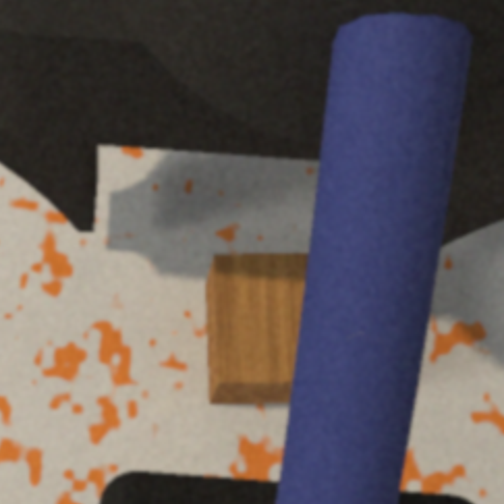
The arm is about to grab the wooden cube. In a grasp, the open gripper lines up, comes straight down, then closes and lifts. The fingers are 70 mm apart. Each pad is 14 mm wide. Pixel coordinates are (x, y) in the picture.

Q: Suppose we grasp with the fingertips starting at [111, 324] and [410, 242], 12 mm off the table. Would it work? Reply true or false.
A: true
